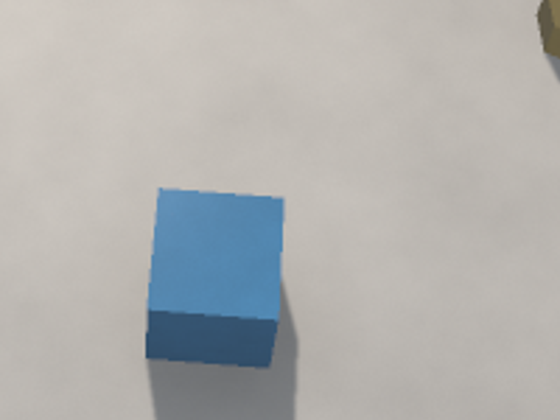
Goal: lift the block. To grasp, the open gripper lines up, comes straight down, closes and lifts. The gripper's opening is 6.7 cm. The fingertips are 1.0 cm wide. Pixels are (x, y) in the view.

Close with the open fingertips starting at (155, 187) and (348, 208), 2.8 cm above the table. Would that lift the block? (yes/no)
no
